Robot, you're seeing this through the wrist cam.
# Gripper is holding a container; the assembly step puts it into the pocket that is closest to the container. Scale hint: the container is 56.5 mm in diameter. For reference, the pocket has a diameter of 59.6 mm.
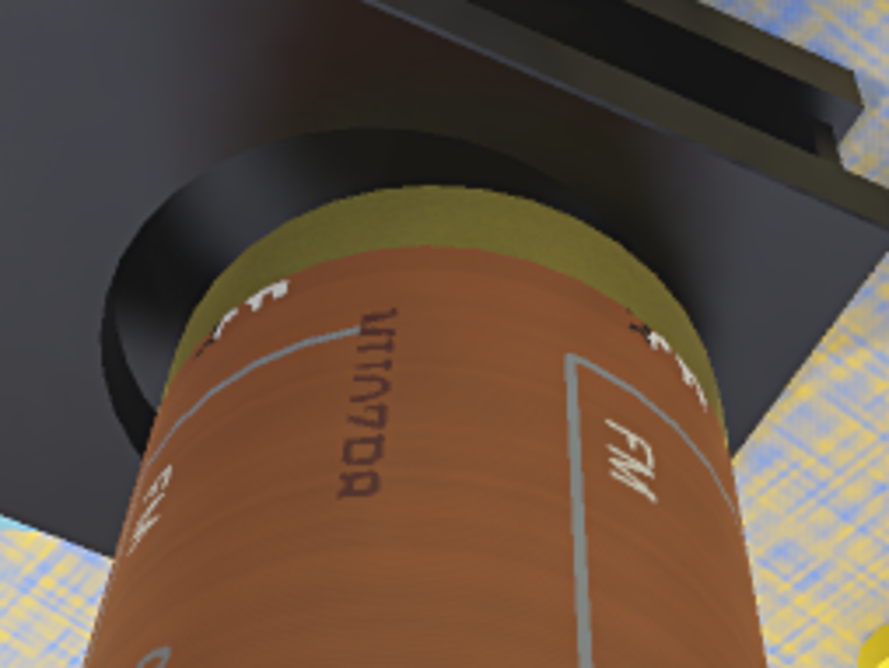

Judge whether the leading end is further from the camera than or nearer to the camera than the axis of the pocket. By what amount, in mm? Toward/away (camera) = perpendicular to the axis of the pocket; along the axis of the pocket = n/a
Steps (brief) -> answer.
Leading end at (442, 421), pocket at (383, 367)
Gap along the axis ≈ 4.2 mm
Pushed straight in, it lands at (443, 393)
Its miss has a component of 20.8 px further from the camera
Scale that way ≈ 7.47 px/mm
Offset = 20.8 / 7.47 = 2.8 mm
Final answer: further, 2.8 mm
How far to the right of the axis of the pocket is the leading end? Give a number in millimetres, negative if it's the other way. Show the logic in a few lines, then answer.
Leading end at (442, 421), pocket at (383, 367)
Gap along the axis ≈ 4.2 mm
Pushed straight in, it lands at (443, 393)
Its miss has a component of 61.7 px to the right
Scale that way ≈ 9.59 px/mm
Offset = 61.7 / 9.59 = 6.4 mm
Final answer: 6.4
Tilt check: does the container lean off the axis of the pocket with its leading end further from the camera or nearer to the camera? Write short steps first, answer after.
Leading end at (442, 421)
30 mm back along its center line: (430, 629)
If it were straight, that would be at (431, 662)
The difference has a component of 30.2 px nearer to the camera
At about 8.2 px/mm, that's 30.2 / 8.2 = 3.7 mm
Its tail end leans asin(3.7 / 30) = 7° that way, so its leading end points further from the camera
Final answer: further
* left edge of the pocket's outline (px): (100, 344)
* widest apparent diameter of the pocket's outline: 571 px
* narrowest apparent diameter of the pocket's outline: 446 px
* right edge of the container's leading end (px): (698, 444)
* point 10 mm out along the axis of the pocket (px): (377, 436)
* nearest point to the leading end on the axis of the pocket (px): (381, 395)
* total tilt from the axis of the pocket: 7°
